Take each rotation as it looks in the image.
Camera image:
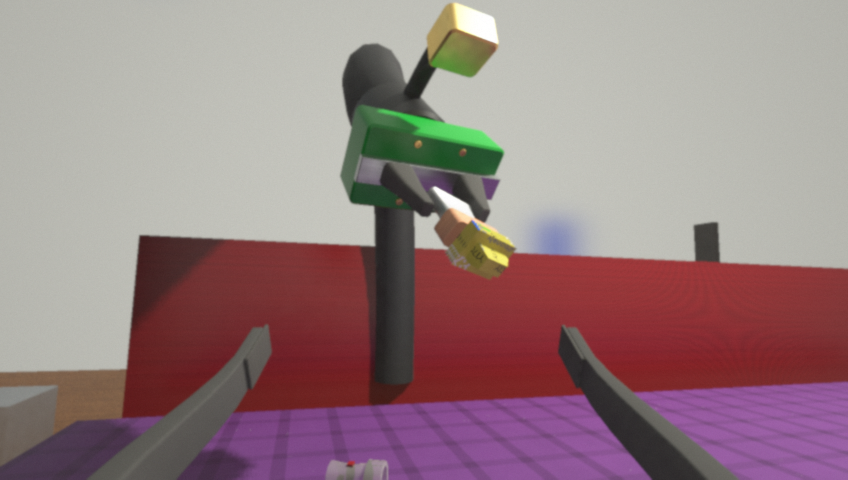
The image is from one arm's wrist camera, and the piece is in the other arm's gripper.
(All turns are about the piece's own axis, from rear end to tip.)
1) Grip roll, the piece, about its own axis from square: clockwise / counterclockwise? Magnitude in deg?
Clockwise, 19°
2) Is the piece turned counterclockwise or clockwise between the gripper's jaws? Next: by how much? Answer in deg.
Clockwise, 19°
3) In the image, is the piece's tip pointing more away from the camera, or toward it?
Toward
